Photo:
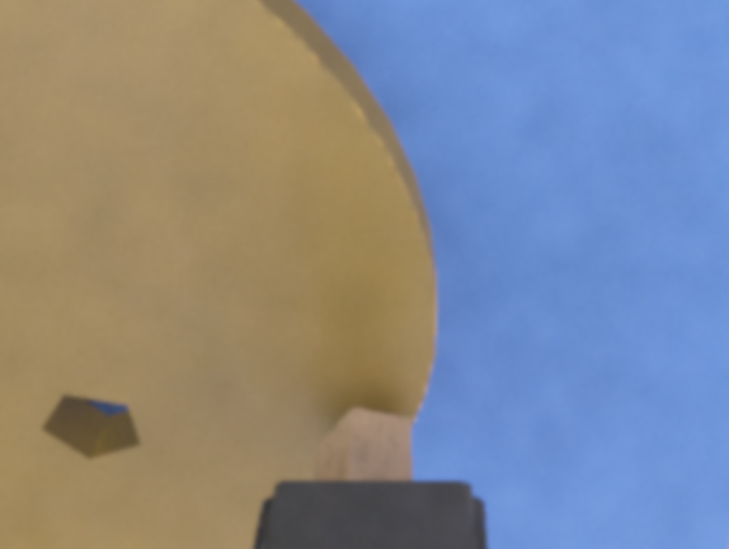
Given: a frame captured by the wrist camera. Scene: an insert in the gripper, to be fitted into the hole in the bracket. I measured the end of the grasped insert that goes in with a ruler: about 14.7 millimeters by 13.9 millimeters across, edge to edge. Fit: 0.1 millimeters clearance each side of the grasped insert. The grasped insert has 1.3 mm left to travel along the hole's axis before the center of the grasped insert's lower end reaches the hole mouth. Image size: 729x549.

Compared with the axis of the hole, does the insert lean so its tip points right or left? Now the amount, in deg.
1.1° left
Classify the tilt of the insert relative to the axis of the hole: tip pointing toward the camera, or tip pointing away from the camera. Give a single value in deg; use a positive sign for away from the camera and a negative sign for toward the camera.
2.3
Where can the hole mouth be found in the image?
[92, 427]
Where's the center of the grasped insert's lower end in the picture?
[370, 436]
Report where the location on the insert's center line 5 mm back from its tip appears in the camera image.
[369, 467]
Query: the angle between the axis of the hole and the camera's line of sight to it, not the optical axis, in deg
57.7
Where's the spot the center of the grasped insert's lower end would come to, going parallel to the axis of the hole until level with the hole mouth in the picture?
[371, 427]
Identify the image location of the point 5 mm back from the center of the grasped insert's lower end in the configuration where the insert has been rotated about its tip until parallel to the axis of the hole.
[368, 468]
